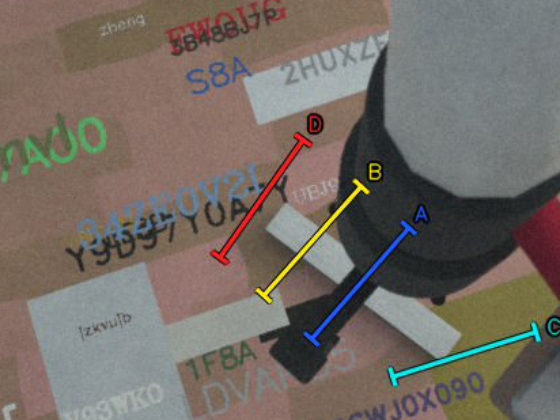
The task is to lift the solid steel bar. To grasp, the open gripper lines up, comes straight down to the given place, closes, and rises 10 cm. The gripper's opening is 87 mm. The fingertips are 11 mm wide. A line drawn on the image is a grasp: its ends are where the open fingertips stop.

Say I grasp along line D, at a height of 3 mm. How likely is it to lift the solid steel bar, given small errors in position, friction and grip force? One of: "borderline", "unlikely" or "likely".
unlikely
